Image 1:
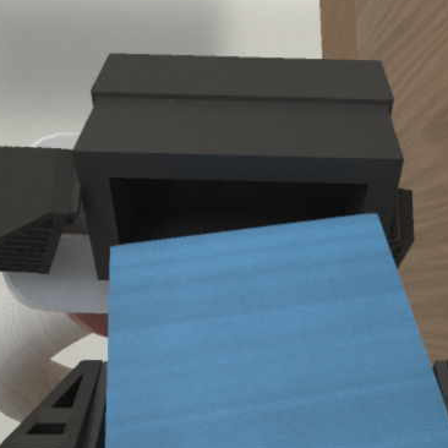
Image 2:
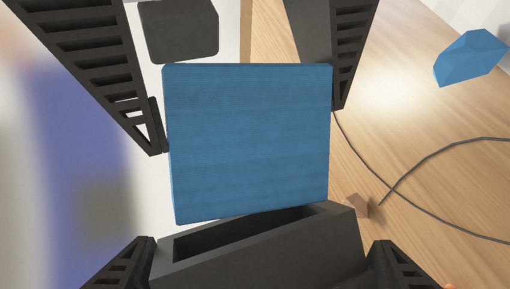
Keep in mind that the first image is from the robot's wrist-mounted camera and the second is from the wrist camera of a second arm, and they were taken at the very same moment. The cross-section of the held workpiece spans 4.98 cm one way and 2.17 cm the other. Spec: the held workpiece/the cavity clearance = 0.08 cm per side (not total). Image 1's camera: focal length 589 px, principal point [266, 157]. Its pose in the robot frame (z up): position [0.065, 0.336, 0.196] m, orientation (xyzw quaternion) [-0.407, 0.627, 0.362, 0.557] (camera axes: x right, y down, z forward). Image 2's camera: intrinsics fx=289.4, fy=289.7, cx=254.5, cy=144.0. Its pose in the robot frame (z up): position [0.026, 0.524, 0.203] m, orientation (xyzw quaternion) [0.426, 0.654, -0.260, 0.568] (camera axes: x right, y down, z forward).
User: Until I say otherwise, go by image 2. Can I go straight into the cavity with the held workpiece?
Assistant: No. Swing the held workpiece's back end 12° left and 10° to the far side, pivoting on its leading end. Turn it 2° clockwise, as seen from its back end. Shift the held workpiece 2.3 mm left and 0.9 mm to the far side. Then guide it straight in.
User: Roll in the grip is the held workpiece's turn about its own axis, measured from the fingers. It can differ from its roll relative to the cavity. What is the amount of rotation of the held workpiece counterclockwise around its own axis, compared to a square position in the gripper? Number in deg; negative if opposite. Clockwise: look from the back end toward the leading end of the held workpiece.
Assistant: -1
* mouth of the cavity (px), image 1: [238, 224]
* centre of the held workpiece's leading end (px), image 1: [247, 257]
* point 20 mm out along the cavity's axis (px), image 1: [233, 298]
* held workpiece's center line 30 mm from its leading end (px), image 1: [271, 410]
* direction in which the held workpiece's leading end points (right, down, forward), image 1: [-0.16, -0.73, 0.67]
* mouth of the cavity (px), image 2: [247, 225]
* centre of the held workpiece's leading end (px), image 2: [247, 201]
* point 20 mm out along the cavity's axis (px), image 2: [233, 170]
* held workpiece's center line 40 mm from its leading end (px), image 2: [245, 83]
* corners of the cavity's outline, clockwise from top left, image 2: [173, 238], [299, 198], [327, 210], [172, 263]
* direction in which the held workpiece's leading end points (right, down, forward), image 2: [0.02, 0.98, 0.21]
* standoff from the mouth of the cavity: 8.4 mm
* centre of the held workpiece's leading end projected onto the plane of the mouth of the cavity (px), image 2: [253, 224]
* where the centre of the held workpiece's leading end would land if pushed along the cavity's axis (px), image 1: [248, 229]
